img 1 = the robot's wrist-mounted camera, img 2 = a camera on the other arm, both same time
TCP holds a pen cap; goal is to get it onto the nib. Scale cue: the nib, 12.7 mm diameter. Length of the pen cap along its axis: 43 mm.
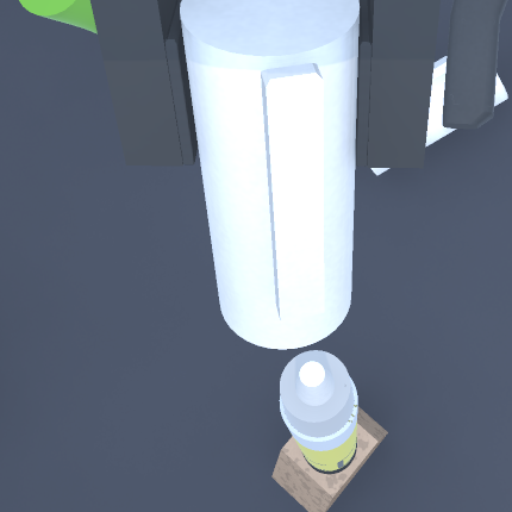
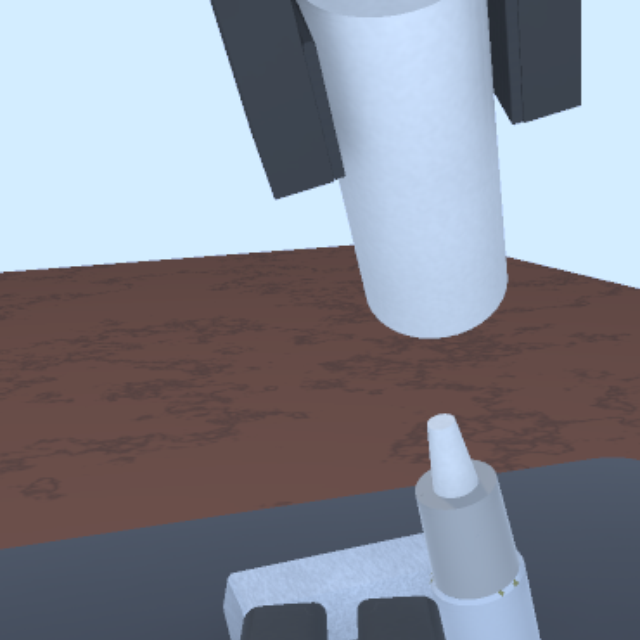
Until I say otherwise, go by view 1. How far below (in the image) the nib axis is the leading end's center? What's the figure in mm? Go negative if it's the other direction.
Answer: -6

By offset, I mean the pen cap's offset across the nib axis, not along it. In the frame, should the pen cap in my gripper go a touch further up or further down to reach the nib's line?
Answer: down

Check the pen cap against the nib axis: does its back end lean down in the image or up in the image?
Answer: up

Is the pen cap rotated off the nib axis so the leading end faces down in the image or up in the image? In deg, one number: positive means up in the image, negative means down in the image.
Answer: -24

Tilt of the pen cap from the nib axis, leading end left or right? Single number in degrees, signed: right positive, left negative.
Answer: -1

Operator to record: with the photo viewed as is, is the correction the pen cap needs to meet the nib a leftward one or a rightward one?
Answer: Rightward
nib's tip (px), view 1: (312, 374)
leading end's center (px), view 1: (285, 296)
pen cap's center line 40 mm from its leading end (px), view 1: (271, 30)
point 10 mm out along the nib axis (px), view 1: (308, 361)
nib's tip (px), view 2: (440, 421)
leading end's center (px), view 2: (436, 283)
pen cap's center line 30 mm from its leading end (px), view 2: (404, 76)
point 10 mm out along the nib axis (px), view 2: (425, 356)
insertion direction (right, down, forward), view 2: [0.20, 0.83, 0.52]
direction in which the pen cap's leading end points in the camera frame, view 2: [0.10, 0.56, 0.82]
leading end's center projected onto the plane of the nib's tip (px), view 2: (470, 438)
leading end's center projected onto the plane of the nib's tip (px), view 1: (296, 335)

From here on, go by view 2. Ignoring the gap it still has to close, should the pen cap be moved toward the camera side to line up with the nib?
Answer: No

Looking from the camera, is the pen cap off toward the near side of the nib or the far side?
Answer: Near side
